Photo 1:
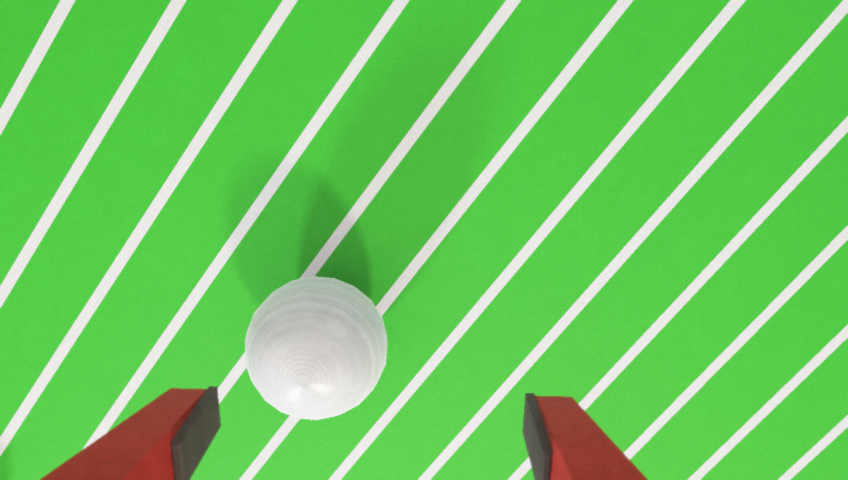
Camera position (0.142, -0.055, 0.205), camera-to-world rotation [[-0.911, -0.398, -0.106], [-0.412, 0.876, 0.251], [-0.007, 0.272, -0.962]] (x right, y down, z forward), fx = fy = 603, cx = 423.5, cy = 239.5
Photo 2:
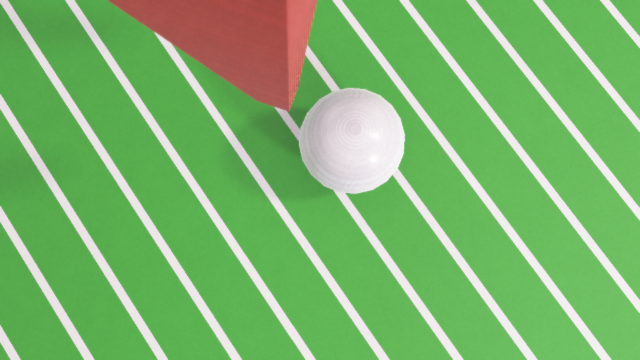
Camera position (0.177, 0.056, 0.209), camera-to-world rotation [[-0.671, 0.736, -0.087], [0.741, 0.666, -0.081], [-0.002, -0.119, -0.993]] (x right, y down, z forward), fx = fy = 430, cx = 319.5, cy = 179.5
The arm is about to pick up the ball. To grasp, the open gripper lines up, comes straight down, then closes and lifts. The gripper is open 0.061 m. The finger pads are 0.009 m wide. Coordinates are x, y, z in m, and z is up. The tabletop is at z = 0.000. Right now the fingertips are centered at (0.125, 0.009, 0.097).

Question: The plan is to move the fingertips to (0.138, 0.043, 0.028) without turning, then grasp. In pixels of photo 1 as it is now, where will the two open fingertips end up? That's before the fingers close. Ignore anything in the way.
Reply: (220, 359) and (408, 363)

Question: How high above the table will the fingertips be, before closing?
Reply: 0.028 m

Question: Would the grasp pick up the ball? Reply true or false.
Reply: true

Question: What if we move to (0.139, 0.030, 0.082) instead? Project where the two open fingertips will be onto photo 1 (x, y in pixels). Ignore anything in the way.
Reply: (156, 421) and (419, 426)
